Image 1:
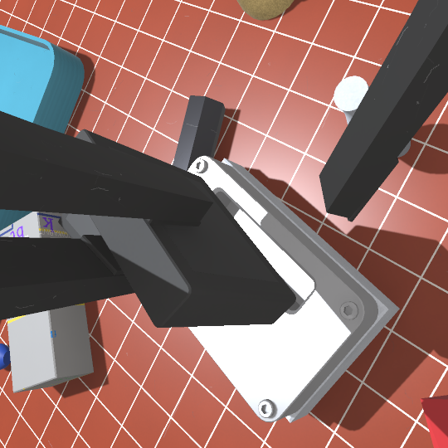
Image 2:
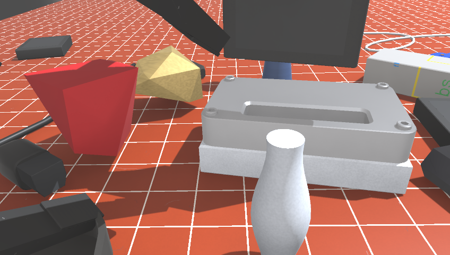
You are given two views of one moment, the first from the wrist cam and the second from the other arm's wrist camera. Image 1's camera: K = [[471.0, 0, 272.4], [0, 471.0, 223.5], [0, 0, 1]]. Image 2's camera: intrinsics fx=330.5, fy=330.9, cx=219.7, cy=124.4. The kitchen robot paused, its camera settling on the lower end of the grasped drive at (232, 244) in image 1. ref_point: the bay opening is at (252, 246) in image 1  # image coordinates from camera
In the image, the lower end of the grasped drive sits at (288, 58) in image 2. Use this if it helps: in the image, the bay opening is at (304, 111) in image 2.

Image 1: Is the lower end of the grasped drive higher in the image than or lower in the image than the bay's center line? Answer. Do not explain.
Lower
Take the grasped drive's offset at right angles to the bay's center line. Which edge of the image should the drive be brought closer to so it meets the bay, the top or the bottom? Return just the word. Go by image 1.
top
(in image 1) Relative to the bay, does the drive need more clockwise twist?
No.
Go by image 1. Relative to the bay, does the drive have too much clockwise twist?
Yes.
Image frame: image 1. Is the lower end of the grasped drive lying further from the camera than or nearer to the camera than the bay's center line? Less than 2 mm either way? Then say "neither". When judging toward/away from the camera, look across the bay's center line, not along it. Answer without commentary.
Nearer
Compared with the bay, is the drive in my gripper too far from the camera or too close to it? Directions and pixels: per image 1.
It's too close to the camera.
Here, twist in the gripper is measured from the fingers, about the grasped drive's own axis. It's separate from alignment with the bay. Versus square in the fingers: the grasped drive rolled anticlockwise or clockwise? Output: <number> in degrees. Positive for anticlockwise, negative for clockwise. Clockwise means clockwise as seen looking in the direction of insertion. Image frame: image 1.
-5
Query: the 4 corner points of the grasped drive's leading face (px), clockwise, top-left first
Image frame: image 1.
(200, 174), (299, 298), (271, 326), (178, 200)
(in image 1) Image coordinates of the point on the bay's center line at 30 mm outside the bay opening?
(204, 237)
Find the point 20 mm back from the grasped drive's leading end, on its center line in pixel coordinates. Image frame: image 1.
(193, 235)
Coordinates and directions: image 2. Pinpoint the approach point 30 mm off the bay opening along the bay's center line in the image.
(310, 51)
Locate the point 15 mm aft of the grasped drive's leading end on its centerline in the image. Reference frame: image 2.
(290, 24)
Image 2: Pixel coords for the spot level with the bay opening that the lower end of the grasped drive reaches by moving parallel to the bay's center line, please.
(284, 114)
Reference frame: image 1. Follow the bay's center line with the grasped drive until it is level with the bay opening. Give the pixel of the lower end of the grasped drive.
(275, 252)
